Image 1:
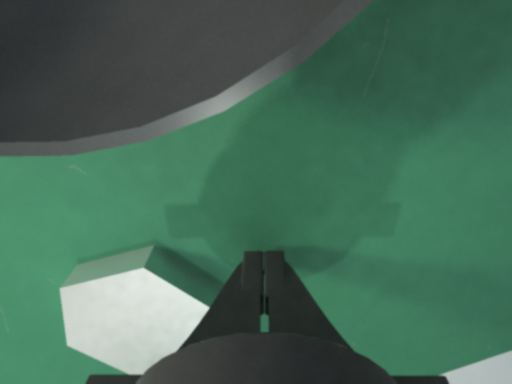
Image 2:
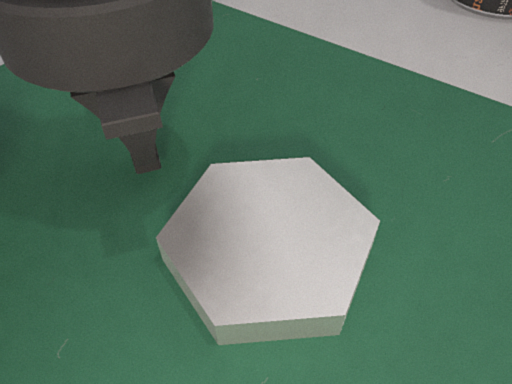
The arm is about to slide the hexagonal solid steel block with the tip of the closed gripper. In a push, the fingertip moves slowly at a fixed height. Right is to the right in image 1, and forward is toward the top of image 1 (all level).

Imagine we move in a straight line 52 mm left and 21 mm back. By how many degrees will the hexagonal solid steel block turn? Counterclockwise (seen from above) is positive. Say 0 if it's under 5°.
18

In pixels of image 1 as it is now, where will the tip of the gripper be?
(156, 291)

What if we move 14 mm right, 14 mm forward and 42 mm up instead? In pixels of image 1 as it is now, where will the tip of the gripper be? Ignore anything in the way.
(311, 318)

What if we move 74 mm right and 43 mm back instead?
(405, 324)

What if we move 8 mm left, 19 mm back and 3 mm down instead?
(247, 285)

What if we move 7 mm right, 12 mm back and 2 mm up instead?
(279, 282)
